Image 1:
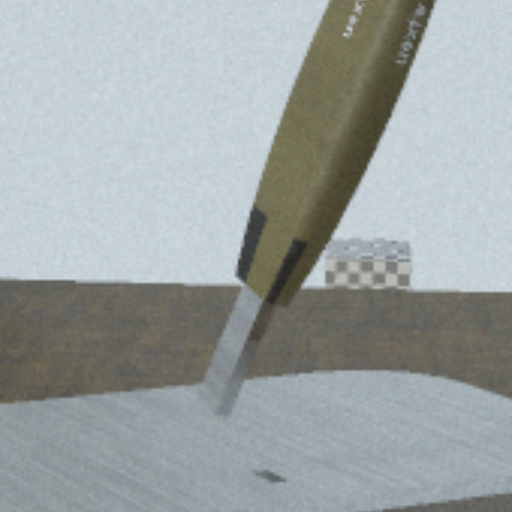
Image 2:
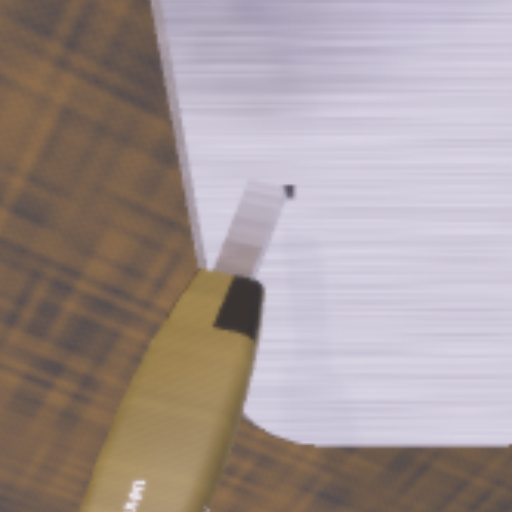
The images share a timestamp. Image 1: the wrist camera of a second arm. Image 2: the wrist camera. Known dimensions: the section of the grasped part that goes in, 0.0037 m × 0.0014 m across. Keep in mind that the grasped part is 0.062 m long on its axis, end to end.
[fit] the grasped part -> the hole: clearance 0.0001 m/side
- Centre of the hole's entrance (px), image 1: [269, 476]
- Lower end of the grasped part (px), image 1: [212, 406]
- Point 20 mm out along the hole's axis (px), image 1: [275, 251]
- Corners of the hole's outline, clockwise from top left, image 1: [250, 472], [266, 470], [289, 480], [272, 482]
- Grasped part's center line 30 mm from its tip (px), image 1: [347, 85]
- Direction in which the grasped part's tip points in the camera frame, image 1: [-0.35, 0.88, 0.32]
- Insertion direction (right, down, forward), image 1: [-0.01, 0.98, 0.22]
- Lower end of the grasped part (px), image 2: [268, 187]
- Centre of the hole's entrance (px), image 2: [275, 192]
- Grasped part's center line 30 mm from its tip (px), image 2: [164, 456]
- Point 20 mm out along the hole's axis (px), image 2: [258, 324]
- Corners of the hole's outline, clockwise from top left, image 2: [254, 185], [293, 185], [295, 198], [256, 198]
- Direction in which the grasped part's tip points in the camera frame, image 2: [0.25, -0.88, 0.40]
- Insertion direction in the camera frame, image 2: [-0.01, -0.77, 0.64]
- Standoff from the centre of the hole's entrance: 6.7 mm
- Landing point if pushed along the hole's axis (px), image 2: [273, 145]
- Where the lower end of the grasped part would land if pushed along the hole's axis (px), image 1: [211, 482]

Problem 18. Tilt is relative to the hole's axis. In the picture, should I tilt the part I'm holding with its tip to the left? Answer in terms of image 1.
No

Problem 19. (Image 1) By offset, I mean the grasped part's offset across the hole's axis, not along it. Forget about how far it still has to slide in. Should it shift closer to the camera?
No

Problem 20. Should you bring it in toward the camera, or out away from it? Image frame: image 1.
Out away from it

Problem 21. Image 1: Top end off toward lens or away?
toward

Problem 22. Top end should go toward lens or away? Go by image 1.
away

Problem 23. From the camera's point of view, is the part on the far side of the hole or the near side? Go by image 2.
The near side

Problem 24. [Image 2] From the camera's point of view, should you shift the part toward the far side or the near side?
The far side
